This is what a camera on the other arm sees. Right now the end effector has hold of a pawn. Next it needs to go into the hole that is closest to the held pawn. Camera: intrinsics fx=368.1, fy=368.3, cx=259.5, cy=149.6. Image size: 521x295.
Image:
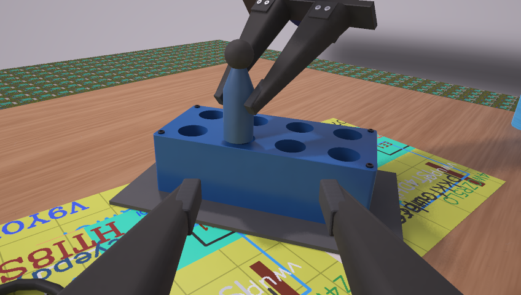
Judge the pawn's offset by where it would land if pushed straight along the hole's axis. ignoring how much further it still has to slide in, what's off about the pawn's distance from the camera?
it's too close

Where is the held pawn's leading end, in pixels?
(238, 138)

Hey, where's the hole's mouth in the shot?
(240, 138)

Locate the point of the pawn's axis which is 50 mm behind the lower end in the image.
(238, 74)

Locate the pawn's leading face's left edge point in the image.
(224, 137)

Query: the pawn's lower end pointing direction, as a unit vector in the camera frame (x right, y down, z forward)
[-0.03, 0.90, 0.43]

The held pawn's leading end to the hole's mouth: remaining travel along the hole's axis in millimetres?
2.6 mm

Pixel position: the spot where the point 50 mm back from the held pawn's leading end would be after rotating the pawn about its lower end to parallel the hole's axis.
(239, 74)

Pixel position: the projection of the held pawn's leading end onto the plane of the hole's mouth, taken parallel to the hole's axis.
(238, 141)
